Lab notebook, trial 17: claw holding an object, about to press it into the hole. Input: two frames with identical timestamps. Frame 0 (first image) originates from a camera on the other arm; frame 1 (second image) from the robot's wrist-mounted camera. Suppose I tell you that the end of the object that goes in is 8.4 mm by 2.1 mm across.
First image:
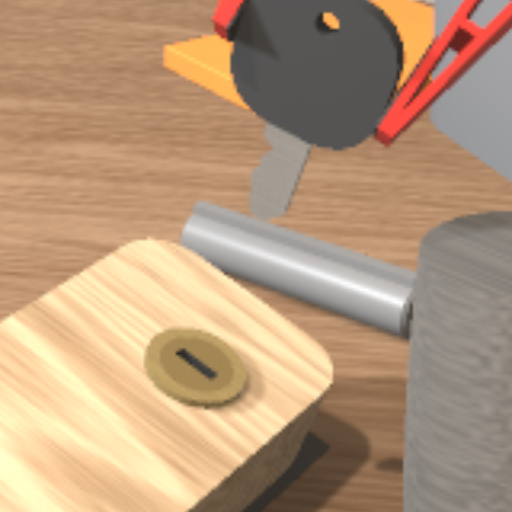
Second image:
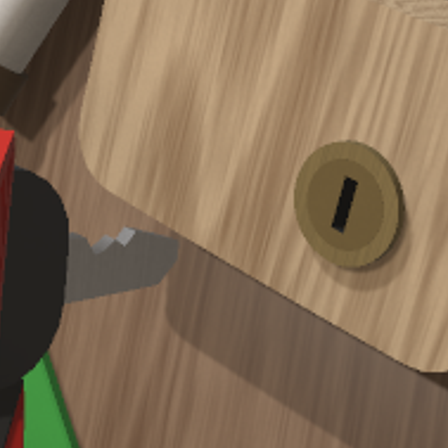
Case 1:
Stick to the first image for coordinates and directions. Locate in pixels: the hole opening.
(196, 364)
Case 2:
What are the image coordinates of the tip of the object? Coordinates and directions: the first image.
(259, 214)
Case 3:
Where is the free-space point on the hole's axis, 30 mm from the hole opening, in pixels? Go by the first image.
(245, 245)
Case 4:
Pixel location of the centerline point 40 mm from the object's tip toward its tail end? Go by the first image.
(329, 23)
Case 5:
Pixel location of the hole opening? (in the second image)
(344, 205)
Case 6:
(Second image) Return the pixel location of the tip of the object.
(172, 248)
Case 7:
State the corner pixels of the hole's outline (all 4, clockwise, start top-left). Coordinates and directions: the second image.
(345, 175), (358, 182), (343, 233), (331, 227)
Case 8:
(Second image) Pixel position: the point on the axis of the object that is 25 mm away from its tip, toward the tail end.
(17, 275)
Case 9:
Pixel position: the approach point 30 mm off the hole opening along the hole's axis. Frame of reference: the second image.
(216, 237)
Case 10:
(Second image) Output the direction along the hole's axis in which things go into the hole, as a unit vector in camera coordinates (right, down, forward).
[0.65, 0.00, 0.76]
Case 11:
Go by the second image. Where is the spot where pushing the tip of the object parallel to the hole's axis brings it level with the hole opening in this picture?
(340, 205)
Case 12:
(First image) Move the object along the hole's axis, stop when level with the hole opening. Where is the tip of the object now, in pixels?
(196, 366)
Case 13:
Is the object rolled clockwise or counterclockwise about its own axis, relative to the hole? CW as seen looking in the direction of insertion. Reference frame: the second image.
counterclockwise
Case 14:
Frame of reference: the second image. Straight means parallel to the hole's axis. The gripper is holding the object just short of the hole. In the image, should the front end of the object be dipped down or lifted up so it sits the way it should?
up
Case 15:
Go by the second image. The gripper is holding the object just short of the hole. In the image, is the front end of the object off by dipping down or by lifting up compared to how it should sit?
down
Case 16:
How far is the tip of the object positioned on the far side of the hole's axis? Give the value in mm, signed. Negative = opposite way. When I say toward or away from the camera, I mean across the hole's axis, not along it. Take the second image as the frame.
0.8
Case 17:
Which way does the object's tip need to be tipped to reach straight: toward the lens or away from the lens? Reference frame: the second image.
Away from the lens, by 2°.
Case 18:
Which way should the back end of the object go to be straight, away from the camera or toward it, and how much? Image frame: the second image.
Toward the camera, 2 degrees.
